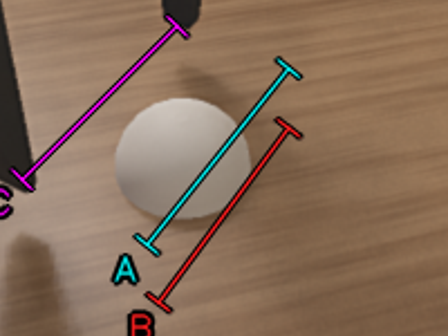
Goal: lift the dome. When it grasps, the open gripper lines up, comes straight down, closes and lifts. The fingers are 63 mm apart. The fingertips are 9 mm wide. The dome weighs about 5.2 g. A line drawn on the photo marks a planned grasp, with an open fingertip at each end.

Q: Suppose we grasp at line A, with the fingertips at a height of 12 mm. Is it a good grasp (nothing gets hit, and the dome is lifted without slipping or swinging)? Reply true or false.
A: false
